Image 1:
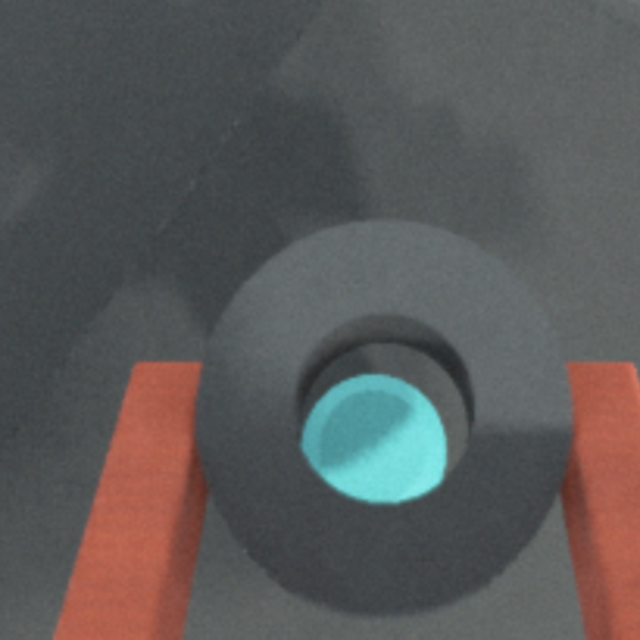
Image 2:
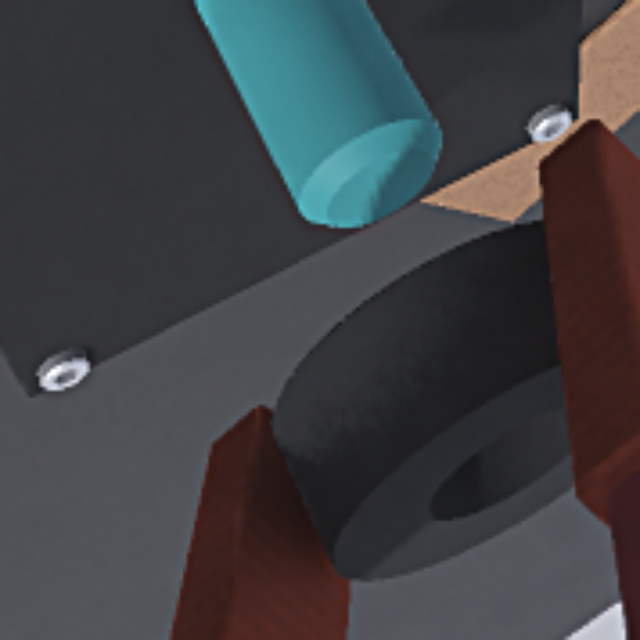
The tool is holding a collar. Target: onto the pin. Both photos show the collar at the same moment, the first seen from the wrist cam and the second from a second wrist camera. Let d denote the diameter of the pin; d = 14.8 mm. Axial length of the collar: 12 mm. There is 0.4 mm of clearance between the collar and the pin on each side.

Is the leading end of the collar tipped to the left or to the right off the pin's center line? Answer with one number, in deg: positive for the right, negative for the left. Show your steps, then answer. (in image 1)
Leading end at [383, 428]
10 mm back along its center line: [383, 408]
If it were straight, that would be at [383, 408]
The difference has a component of 0.0 px to the left
At about 11.51 px/mm, that's 0.0 / 11.51 = 0.0 mm
Its back end leans asin(0.0 / 10) = 0° that way
=> 0
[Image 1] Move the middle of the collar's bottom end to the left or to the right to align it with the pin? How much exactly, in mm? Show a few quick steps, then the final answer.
Leading end at [383, 428], pin at [373, 445]
Gap along the axis ≈ 15.0 mm
Pushed straight on, it lands at [383, 454]
Its miss has a component of 10.7 px to the right
Scale that way ≈ 9.86 px/mm
Offset = 10.7 / 9.86 = 1.1 mm
=> 1.1 mm left
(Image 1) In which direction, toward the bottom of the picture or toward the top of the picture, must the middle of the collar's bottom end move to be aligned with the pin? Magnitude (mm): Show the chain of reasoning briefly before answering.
Leading end at [383, 428], pin at [373, 445]
Gap along the axis ≈ 15.0 mm
Pushed straight on, it lands at [383, 454]
Its miss has a component of 8.1 px toward the bottom of the picture
Scale that way ≈ 10.39 px/mm
Offset = 8.1 / 10.39 = 0.8 mm
=> 0.8 mm up
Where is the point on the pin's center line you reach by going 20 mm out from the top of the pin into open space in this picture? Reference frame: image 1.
[371, 409]
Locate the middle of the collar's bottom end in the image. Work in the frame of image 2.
[444, 337]
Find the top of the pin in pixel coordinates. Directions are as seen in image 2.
[381, 189]
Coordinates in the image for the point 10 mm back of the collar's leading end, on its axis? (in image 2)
[501, 442]
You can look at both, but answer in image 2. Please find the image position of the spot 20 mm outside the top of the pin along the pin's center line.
[486, 381]
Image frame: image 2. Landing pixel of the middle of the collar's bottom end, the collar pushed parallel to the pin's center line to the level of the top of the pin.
[368, 195]
